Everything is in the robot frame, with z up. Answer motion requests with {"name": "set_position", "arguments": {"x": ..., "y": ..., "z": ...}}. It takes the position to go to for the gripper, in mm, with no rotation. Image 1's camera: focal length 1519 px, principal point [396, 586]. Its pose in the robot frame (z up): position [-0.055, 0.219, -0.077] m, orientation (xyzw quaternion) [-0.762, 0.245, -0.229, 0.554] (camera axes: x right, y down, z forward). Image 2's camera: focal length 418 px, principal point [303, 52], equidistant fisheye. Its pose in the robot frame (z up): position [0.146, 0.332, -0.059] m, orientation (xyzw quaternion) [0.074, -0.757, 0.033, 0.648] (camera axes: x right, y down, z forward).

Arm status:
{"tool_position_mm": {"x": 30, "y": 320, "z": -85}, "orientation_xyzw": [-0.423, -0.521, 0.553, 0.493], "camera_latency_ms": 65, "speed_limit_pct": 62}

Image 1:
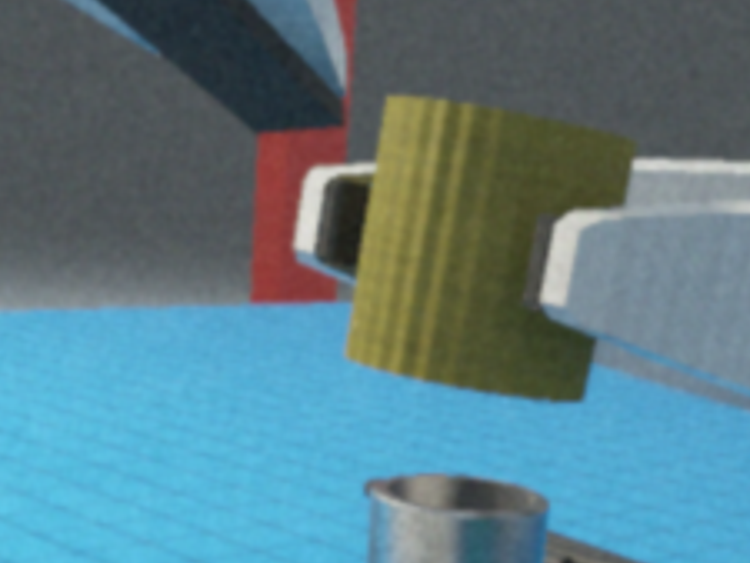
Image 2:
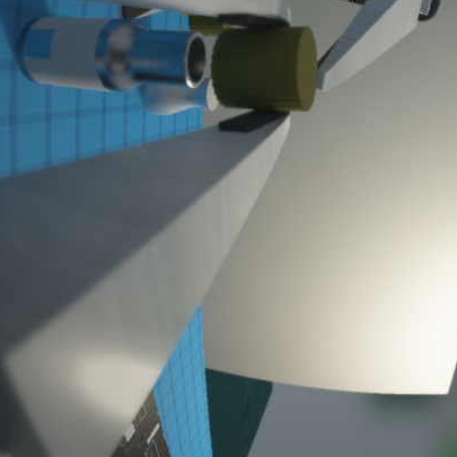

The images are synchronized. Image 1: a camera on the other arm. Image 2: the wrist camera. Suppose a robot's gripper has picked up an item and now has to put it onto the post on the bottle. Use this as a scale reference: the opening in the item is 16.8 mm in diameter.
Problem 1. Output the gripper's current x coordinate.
30

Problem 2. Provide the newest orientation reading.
[-0.423, -0.521, 0.553, 0.493]
